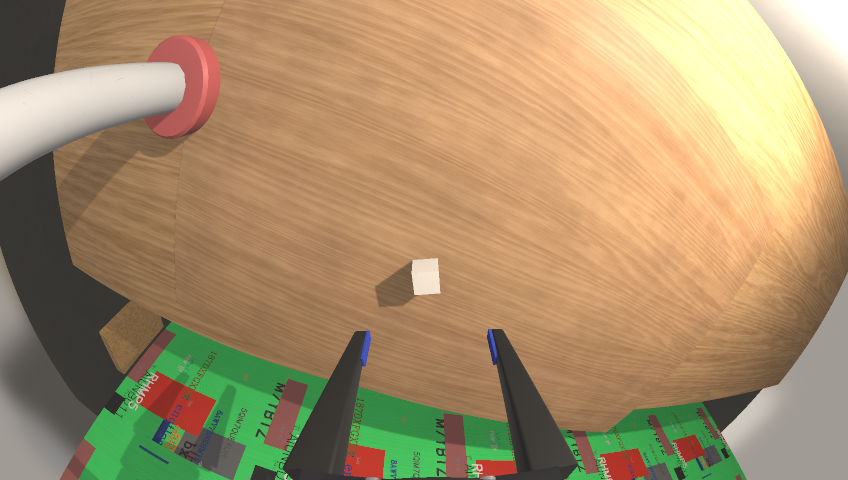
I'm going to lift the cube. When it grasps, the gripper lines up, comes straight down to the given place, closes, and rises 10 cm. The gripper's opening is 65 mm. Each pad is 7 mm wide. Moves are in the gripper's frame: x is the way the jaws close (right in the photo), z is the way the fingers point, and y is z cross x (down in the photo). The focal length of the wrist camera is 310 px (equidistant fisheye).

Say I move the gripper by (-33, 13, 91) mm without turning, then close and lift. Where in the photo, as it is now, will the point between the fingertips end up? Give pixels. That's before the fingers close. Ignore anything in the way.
(388, 271)

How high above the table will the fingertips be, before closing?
8 mm

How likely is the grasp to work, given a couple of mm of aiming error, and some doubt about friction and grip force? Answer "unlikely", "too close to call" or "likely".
unlikely
